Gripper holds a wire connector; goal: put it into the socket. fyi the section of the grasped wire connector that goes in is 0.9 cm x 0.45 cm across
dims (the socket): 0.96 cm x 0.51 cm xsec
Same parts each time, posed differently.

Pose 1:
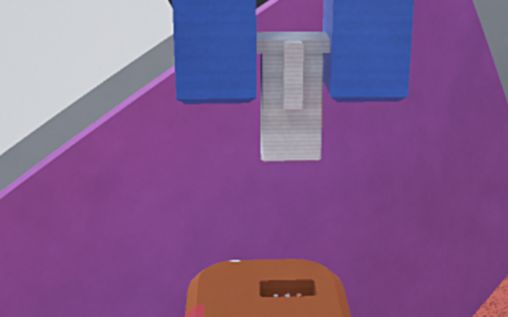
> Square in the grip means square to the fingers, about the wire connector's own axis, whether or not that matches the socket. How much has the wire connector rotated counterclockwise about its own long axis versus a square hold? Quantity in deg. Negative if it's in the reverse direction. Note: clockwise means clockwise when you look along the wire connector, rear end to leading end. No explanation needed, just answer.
0

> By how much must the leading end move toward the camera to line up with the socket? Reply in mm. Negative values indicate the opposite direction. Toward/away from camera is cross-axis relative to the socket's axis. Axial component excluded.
0.0

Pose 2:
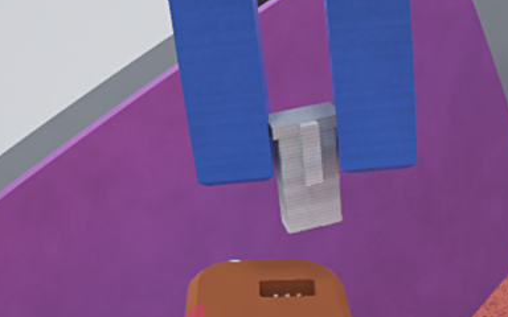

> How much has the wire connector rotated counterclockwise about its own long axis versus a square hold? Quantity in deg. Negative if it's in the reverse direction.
16

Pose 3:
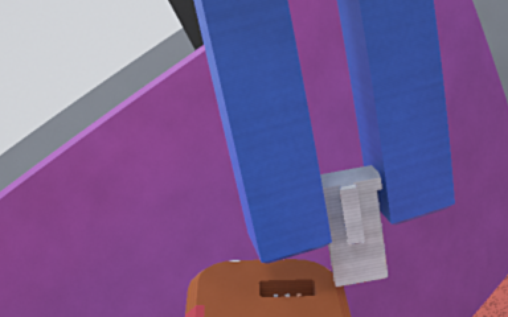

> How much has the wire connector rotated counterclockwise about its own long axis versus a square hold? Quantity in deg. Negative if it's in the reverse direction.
-13

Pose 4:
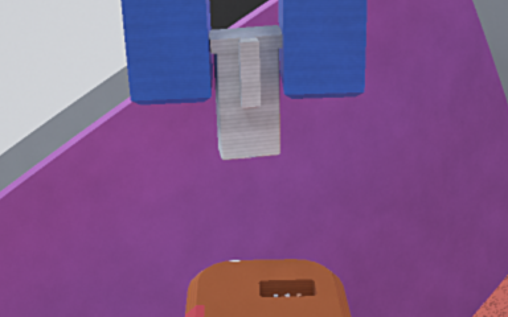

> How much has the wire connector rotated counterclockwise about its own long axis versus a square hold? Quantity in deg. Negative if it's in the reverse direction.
8

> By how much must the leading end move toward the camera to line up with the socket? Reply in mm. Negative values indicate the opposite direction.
-0.6
